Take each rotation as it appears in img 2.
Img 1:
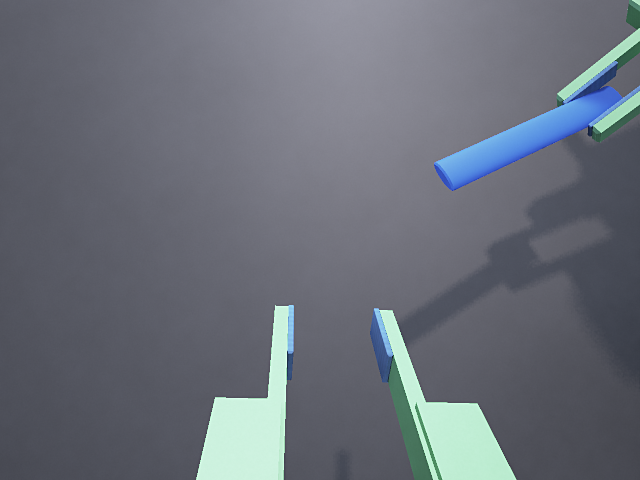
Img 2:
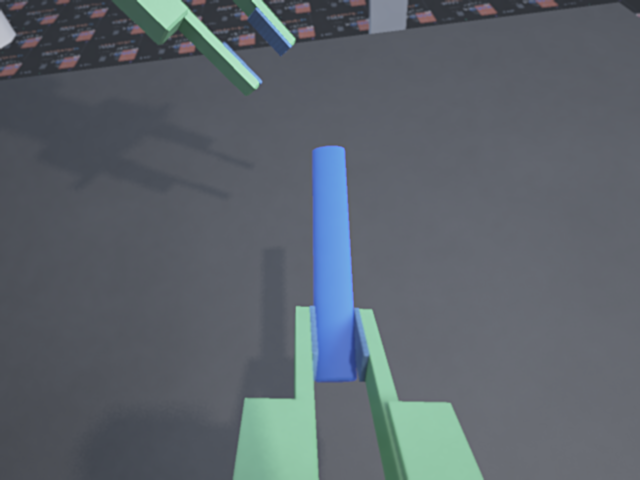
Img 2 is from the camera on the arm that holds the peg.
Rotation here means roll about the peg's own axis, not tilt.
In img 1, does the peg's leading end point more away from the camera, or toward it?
Toward

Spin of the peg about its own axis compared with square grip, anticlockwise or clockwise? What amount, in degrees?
10° anticlockwise

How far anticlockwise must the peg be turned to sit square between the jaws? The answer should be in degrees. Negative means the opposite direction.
-10
